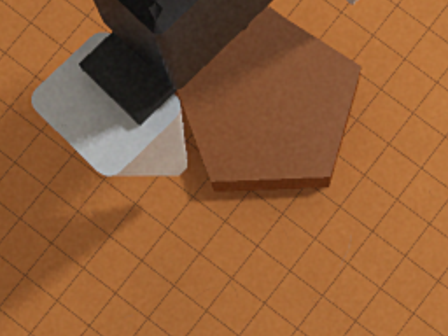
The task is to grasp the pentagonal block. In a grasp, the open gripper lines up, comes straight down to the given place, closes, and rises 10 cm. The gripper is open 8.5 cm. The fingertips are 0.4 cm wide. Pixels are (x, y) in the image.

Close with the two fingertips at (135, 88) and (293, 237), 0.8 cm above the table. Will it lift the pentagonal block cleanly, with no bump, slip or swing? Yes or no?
No
